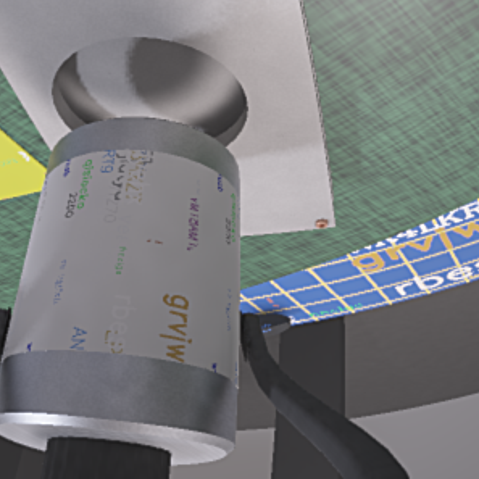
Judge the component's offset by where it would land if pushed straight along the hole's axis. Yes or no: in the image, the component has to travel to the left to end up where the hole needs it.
Yes
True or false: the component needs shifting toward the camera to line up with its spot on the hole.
True
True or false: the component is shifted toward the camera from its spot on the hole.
False
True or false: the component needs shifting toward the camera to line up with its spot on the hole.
True
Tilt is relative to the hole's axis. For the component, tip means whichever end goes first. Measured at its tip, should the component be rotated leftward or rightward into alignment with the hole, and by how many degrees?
Rightward, 3°
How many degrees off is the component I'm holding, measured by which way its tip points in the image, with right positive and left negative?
-3°
